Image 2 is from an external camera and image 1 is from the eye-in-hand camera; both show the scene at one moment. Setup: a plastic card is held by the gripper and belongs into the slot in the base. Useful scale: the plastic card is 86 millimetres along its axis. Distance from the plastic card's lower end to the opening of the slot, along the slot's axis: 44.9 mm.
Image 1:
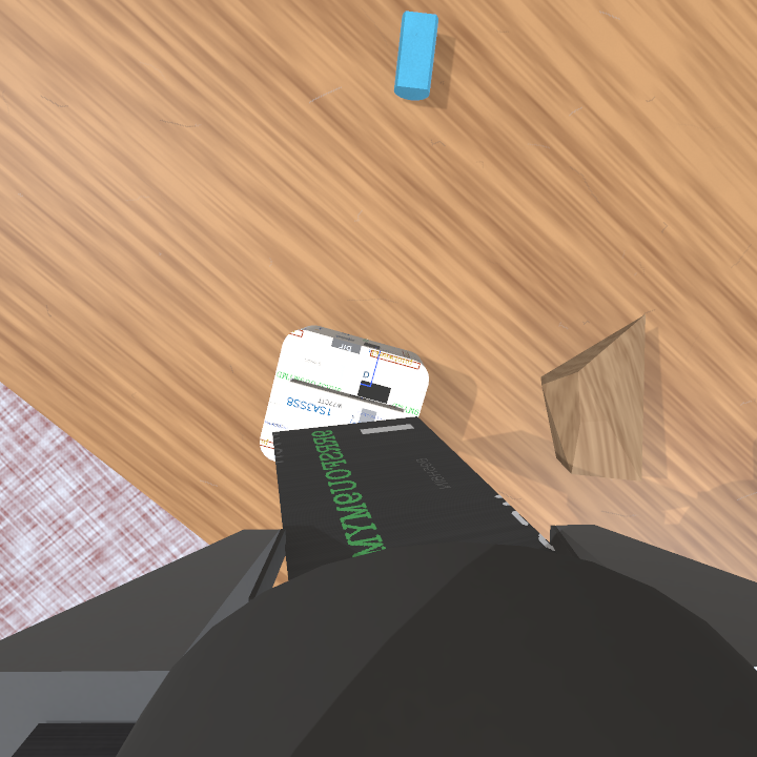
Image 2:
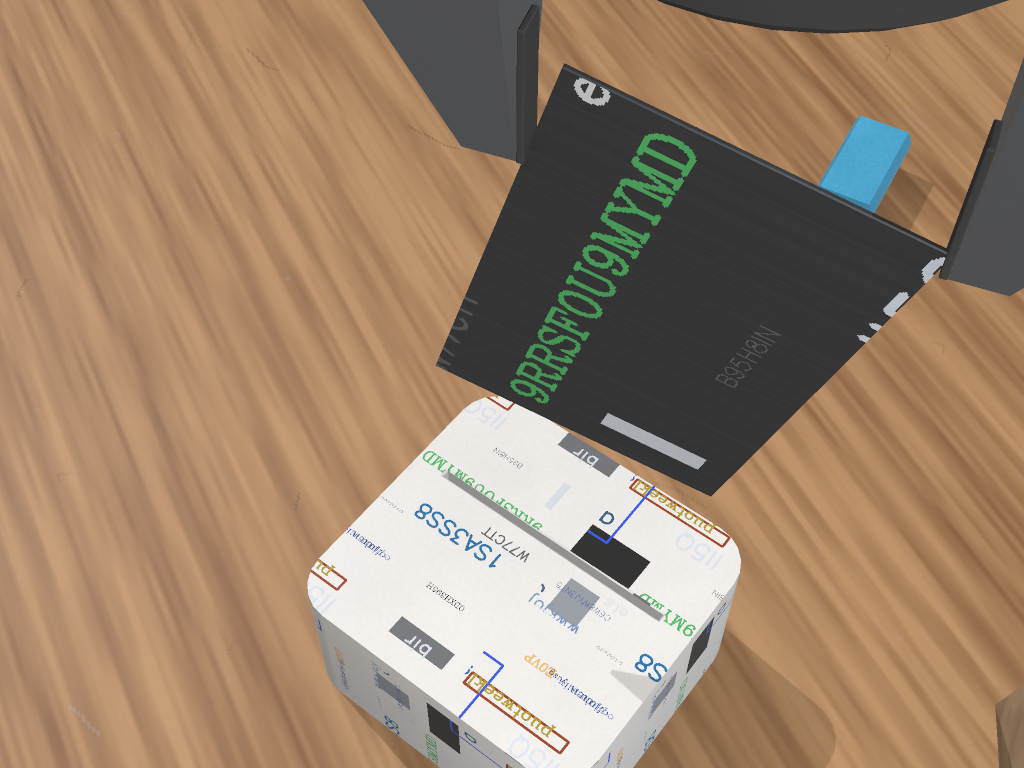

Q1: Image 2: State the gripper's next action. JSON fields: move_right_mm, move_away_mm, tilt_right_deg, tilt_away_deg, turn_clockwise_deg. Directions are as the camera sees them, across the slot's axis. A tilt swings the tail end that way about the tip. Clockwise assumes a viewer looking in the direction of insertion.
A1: {"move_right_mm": -3.5, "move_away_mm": 2.6, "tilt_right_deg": -14, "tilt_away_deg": 10, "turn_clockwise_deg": 17}
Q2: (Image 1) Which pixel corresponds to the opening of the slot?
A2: [347, 395]
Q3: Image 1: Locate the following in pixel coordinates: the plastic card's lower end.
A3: [347, 424]
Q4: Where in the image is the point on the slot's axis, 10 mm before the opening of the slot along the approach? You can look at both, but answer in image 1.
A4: [345, 400]
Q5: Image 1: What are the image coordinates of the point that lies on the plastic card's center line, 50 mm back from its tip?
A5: [384, 489]
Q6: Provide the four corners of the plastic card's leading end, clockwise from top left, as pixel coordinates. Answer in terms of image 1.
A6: [276, 431], [413, 416], [413, 418], [276, 433]
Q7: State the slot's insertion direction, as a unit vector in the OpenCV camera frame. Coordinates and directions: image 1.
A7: [0.02, -0.17, 0.98]
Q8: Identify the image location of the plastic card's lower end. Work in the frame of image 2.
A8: [574, 429]
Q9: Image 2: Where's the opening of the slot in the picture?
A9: [549, 542]
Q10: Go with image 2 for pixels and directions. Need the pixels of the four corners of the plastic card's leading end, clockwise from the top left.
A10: [444, 365], [705, 489], [703, 493], [442, 369]
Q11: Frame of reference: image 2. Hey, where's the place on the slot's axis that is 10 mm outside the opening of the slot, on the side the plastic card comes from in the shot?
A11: [550, 517]
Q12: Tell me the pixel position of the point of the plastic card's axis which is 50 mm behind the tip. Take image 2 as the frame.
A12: [665, 296]
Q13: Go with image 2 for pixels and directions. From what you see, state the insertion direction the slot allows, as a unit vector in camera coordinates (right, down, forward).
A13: [0.00, 0.59, 0.81]
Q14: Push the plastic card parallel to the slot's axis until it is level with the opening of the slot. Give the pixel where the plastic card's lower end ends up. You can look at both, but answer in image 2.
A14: [566, 554]
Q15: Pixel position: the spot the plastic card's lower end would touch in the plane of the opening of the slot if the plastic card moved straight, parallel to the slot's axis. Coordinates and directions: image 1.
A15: [356, 398]
